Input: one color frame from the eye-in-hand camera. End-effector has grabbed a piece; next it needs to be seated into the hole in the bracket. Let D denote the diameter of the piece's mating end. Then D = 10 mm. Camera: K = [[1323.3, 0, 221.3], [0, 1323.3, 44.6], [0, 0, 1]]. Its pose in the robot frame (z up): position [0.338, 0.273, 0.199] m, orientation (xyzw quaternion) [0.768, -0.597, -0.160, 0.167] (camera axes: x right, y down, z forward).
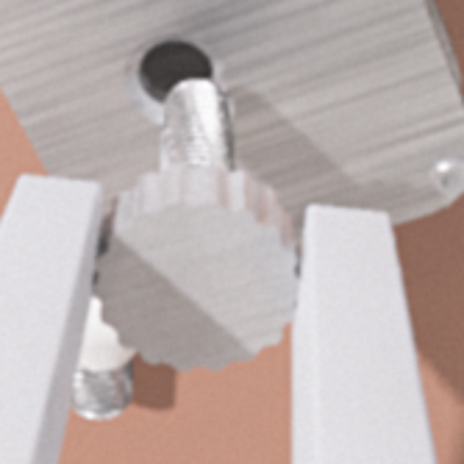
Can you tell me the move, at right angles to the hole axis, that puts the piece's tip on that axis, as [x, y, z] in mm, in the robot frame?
[-0.8, 3.9, 0.0]
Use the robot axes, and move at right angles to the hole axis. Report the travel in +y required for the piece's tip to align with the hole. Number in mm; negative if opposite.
+3.9
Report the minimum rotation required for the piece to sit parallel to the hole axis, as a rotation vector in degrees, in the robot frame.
[-3, 0, 0]
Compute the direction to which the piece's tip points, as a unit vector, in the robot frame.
[-0.01, 0.06, -1.00]
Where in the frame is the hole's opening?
(175, 80)
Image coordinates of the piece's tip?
(198, 109)
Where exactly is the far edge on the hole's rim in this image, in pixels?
(170, 113)
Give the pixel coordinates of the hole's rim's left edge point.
(136, 75)
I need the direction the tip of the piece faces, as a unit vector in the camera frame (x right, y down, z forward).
[-0.01, -0.45, 0.89]
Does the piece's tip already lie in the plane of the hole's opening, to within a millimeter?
no
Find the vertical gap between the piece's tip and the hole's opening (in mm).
8.0
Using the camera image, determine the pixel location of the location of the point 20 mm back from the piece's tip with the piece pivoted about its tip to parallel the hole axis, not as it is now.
(189, 186)
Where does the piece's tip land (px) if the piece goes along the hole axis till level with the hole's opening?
(202, 82)
